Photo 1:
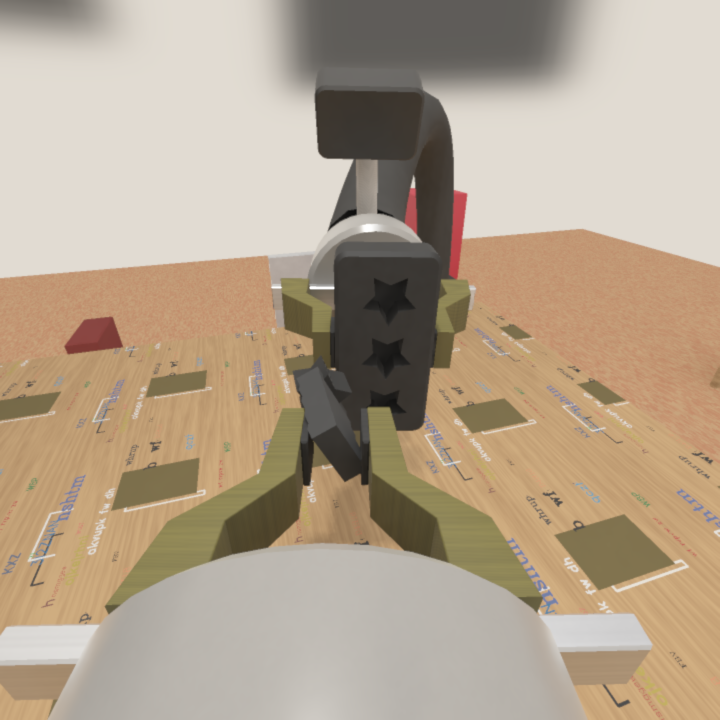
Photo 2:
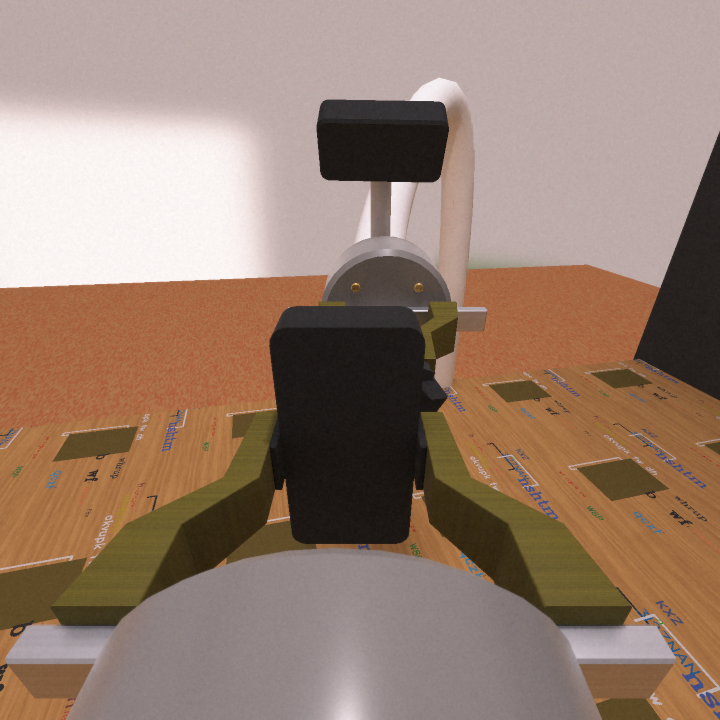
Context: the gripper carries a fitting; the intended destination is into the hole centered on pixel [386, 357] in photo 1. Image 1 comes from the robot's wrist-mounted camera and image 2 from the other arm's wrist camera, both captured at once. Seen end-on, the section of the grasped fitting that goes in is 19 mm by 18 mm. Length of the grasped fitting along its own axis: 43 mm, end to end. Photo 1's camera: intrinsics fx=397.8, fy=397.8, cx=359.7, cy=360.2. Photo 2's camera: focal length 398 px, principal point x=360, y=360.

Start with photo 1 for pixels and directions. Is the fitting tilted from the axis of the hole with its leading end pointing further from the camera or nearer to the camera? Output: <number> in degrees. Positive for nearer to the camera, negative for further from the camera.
0
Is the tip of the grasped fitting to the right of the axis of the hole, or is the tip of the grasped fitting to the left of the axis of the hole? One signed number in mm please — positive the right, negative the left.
-27
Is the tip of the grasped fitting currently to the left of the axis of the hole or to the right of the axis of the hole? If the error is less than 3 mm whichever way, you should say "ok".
Left
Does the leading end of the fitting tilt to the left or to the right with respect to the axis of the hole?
Left
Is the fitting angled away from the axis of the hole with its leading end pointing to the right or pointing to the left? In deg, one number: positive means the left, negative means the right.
13
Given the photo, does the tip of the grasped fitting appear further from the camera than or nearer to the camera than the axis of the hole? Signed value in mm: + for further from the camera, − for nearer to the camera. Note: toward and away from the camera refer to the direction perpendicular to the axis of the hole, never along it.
2
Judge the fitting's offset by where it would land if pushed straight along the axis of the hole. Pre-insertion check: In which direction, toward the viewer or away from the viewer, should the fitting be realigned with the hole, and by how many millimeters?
Toward the viewer, 2 mm
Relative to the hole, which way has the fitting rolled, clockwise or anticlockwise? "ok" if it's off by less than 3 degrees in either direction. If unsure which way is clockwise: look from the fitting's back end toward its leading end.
Anticlockwise
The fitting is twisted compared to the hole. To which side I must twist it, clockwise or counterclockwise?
Clockwise
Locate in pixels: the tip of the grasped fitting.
x=317, y=378
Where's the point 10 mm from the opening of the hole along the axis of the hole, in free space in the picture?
x=388, y=370
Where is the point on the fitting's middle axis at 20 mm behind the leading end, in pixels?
x=326, y=408
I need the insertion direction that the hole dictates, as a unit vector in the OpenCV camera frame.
[-0.03, -0.48, 0.87]
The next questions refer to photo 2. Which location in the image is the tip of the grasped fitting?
x=423, y=411
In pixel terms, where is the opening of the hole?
x=347, y=423
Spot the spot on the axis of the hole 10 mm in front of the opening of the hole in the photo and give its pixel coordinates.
x=348, y=405
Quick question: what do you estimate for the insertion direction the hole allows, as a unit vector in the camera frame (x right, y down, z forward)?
[0.00, 0.47, -0.88]
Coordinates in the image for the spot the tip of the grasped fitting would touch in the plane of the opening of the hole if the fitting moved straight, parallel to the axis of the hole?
x=428, y=430
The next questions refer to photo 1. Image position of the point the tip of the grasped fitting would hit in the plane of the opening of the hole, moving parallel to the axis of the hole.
x=318, y=363
